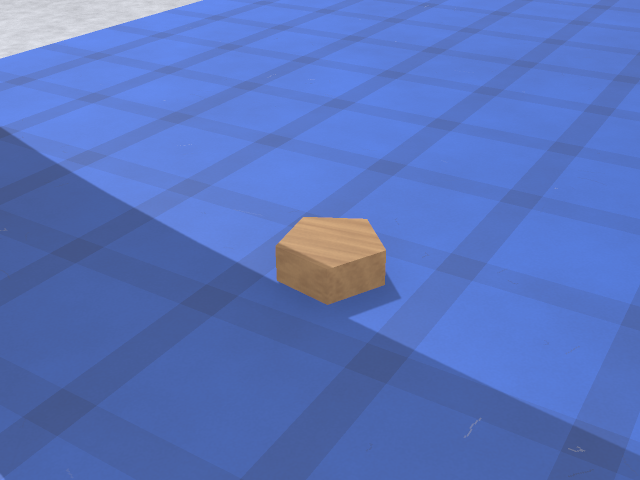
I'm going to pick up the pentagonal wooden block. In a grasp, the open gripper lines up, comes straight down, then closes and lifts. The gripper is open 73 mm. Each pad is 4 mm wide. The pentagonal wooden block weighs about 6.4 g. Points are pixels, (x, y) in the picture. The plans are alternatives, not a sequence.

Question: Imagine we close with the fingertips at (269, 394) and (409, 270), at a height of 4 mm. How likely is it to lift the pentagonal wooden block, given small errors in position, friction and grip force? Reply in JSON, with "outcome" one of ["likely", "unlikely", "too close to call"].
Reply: {"outcome": "unlikely"}

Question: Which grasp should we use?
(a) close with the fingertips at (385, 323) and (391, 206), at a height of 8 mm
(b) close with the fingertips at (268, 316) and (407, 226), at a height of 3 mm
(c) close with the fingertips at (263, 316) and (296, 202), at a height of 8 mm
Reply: (b)

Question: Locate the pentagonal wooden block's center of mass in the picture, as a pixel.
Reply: (331, 256)
